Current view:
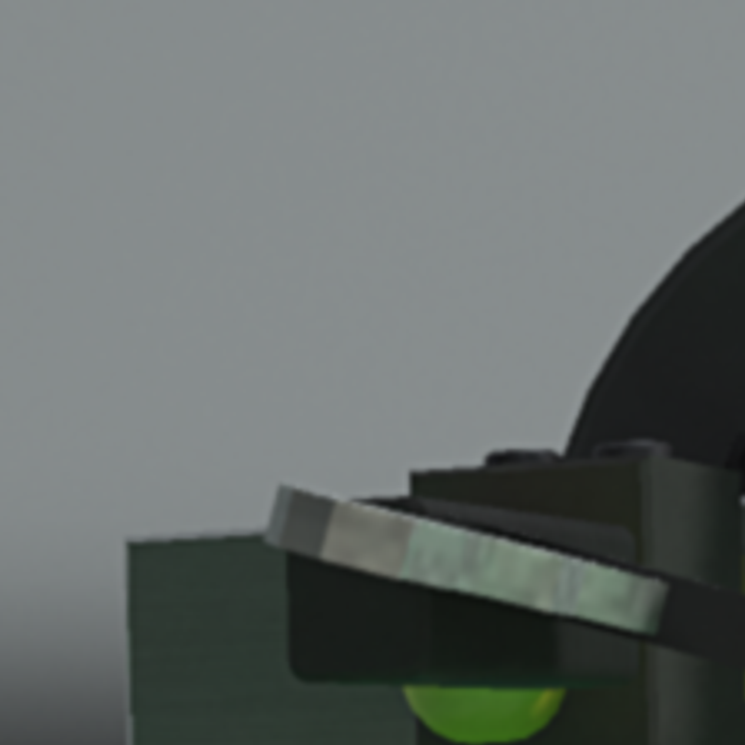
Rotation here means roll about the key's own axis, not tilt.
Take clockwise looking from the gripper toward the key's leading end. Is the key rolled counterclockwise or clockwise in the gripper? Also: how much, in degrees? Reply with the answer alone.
17° counterclockwise
